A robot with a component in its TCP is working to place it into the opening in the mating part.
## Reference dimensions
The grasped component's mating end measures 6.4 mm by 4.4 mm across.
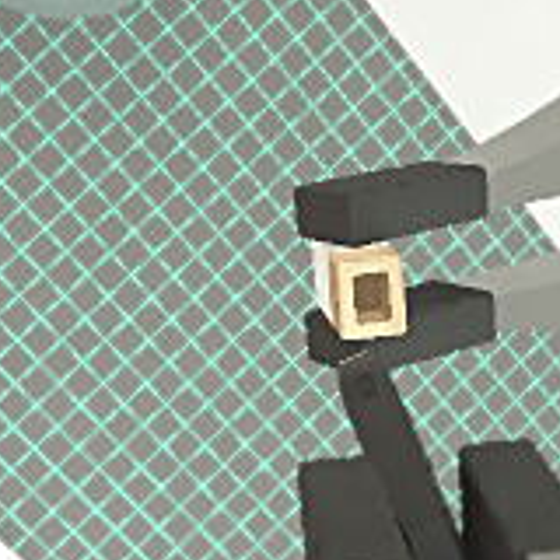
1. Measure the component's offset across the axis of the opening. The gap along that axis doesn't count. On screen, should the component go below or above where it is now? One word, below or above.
above
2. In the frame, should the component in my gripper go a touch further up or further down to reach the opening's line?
up
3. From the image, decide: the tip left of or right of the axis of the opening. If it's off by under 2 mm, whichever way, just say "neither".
left
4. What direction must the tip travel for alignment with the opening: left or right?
right
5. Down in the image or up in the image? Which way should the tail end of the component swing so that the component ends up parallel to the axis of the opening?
up
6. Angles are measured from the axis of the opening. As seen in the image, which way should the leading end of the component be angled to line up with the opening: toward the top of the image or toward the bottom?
bottom
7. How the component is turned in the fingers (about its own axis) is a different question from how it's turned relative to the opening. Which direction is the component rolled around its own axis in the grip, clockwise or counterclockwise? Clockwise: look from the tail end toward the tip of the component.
counterclockwise
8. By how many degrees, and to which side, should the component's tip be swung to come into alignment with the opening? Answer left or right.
3 degrees, left
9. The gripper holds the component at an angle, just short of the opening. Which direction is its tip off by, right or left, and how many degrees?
Right, 3 degrees
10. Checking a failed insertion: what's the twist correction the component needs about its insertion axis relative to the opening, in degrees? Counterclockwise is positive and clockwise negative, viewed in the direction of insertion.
-18°
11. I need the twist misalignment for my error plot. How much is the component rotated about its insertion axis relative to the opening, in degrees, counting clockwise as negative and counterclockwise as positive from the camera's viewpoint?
18°
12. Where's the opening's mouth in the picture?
[372, 298]
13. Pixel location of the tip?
[362, 376]
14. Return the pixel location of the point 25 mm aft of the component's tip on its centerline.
[389, 440]
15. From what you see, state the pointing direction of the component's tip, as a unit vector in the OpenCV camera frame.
[-0.04, -0.24, 0.97]
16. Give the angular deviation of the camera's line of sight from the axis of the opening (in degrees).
17°
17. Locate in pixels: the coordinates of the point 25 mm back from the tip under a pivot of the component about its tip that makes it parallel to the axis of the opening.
[401, 432]
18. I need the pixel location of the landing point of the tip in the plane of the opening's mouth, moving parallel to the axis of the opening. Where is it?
[353, 363]
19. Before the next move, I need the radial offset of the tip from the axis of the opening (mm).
9.6 mm
